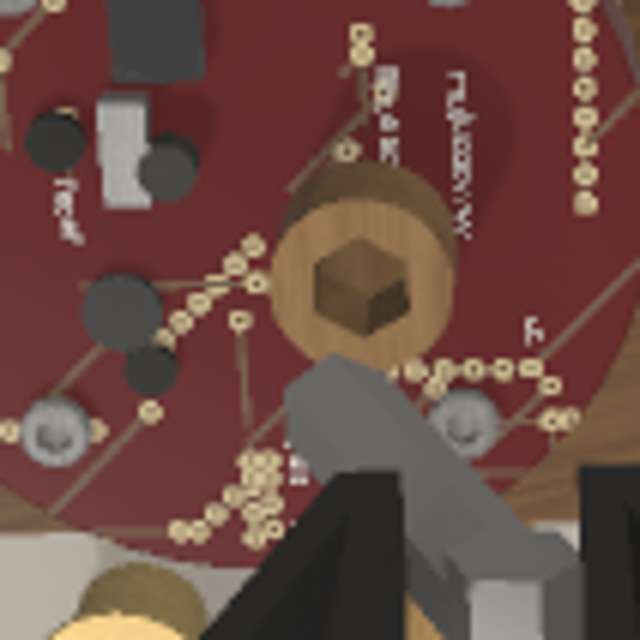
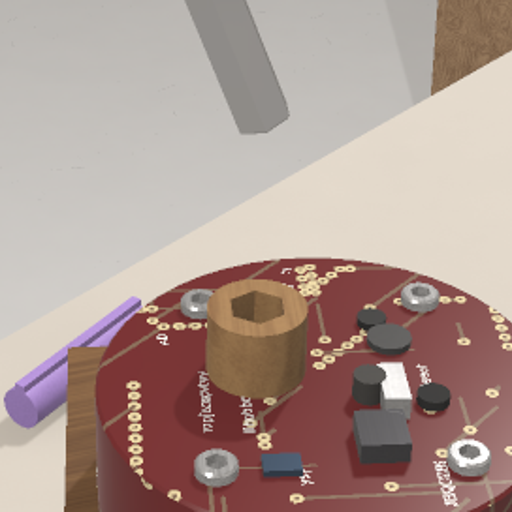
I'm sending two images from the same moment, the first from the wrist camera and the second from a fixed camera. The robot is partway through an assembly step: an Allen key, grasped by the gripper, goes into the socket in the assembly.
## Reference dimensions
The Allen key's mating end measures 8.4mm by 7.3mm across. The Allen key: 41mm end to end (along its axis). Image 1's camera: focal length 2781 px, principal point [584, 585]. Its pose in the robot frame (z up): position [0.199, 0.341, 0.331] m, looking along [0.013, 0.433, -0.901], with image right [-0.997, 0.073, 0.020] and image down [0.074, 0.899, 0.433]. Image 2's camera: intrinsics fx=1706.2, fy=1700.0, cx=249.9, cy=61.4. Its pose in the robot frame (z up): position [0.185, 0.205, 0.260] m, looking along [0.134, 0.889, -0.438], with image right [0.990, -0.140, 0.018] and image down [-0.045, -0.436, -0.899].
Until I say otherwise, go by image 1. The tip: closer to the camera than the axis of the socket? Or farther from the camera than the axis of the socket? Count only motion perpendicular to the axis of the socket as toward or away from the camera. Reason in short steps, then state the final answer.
Image 1: tip at [333, 405], socket at [361, 288]
Image 2: tip at [264, 120], socket at [257, 307]
Let g be the gap along the axis, d the offset away from image 1's camera, and s the offset to the right in image 1
s ≈ -0.7 mm
In image 1 it looks 8.5 mm out along the axis: 0.34 g + 0.94 d = 8.5
In image 2 it looks 25.8 mm out along the axis: 0.83 g + 0.56 d + 0.06 s = 25.8
Solving: g = 33.1 mm, d = -2.9 mm
Final answer: closer
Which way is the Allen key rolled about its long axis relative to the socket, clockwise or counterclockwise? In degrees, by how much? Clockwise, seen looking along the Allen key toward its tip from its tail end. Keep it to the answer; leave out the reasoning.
0°
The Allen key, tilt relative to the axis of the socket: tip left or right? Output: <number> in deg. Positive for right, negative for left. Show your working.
Tip at [333, 405]
30 mm back along its center line: [479, 574]
If it were straight, that would be at [303, 588]
The difference has a component of 172.1 px right
At about 16.41 px/mm, that's 172.1 / 16.41 = 10.5 mm
Its tail end leans asin(10.5 / 30) = 20° that way, so its tip points left
Final answer: -20
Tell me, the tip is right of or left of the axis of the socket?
left
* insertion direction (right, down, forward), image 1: [-0.02, -0.43, 0.90]
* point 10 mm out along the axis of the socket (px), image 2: [258, 250]
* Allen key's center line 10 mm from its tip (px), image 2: [240, 60]
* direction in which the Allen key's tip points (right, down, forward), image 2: [0.34, 0.84, 0.43]
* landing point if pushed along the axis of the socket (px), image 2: [259, 318]
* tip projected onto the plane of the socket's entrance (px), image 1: [358, 254]
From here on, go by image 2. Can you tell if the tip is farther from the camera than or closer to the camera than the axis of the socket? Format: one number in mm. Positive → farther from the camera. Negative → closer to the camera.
-2.9
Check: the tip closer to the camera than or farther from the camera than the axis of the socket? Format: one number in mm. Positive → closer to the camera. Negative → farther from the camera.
2.9
